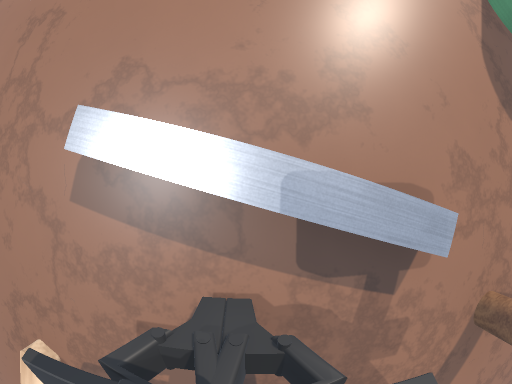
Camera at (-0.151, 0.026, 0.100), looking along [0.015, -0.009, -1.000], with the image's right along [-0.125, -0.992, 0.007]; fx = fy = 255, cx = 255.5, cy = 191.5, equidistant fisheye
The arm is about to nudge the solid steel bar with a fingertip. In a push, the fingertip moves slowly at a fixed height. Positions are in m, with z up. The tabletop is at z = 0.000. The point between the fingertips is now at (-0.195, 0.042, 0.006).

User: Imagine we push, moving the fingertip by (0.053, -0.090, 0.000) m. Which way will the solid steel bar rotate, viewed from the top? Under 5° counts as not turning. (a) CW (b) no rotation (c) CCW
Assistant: c
